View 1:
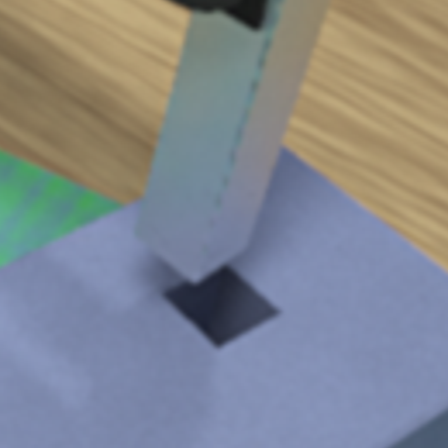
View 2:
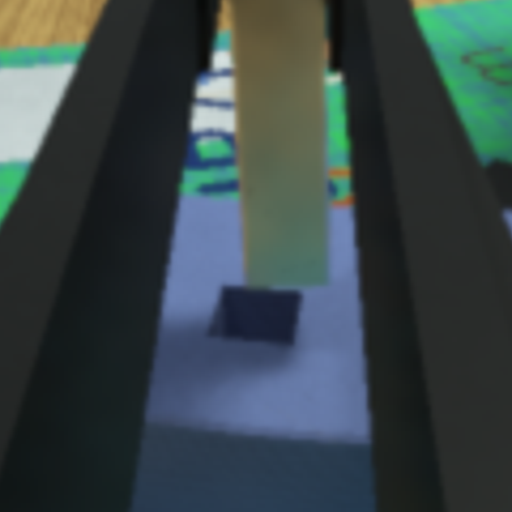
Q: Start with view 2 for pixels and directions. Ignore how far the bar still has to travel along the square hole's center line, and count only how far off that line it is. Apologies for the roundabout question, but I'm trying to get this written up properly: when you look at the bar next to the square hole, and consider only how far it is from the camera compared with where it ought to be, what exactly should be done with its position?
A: Move it farther from the camera
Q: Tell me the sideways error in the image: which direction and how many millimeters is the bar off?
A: Right, 3.9 mm
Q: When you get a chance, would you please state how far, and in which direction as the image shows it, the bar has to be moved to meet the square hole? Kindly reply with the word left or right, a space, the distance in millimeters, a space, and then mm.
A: left 3.9 mm
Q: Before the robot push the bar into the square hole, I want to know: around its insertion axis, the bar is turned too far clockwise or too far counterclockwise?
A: Too far counterclockwise
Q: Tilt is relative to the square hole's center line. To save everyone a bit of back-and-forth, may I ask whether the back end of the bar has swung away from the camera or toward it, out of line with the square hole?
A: Away
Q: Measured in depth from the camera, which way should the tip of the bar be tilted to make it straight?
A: Away from the camera
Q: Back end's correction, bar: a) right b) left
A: a
